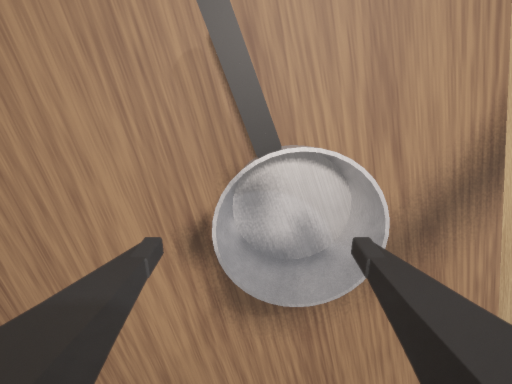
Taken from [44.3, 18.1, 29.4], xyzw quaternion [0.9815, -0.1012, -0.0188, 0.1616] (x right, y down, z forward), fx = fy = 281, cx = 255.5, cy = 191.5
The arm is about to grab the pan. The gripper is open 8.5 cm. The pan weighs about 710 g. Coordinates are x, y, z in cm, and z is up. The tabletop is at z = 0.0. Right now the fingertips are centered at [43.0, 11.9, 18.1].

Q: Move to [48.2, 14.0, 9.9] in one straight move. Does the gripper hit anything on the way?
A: No.

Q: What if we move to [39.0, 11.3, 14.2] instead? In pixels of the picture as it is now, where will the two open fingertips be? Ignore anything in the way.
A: [122, 233] and [264, 234]

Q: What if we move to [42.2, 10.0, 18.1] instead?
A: [159, 283] and [338, 283]

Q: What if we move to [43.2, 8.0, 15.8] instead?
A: [200, 283] and [348, 284]

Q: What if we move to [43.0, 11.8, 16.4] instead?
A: [174, 231] and [341, 231]
